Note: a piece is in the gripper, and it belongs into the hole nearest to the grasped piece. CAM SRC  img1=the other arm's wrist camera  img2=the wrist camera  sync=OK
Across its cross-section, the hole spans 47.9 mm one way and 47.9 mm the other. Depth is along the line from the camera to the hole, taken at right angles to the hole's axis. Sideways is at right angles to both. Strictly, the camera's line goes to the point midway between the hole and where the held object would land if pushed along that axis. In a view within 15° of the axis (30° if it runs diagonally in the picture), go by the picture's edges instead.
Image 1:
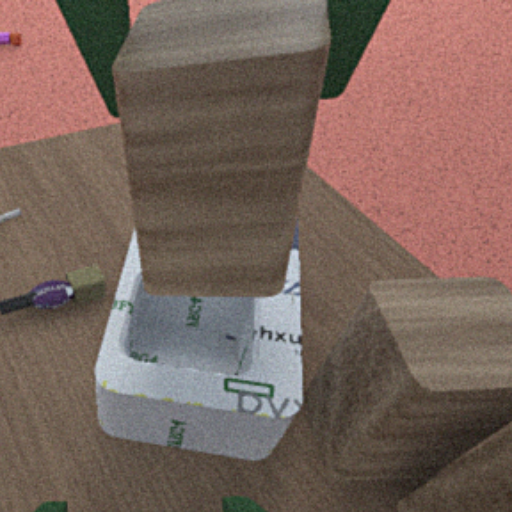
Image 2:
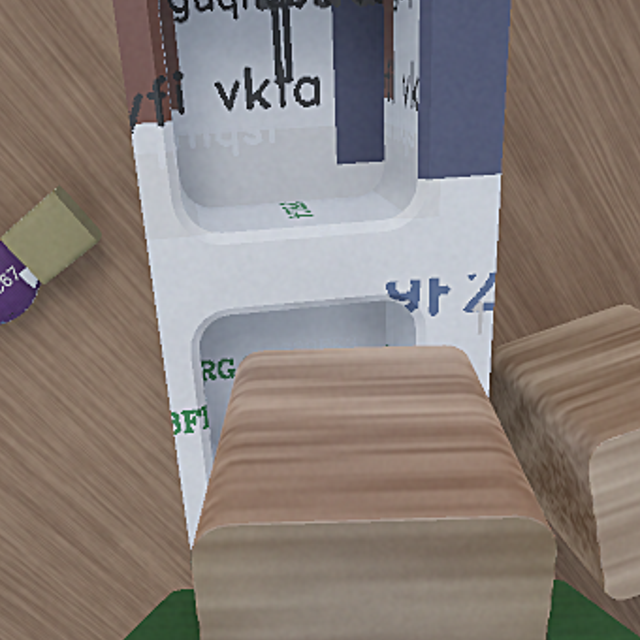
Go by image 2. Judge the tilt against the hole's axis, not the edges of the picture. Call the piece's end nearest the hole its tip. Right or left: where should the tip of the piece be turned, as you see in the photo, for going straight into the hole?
left

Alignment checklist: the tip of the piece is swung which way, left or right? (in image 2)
right

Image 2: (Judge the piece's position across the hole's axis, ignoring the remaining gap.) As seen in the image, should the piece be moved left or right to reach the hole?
Left

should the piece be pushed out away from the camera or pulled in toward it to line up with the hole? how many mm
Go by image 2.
pushed out away from the camera, 1.7 mm
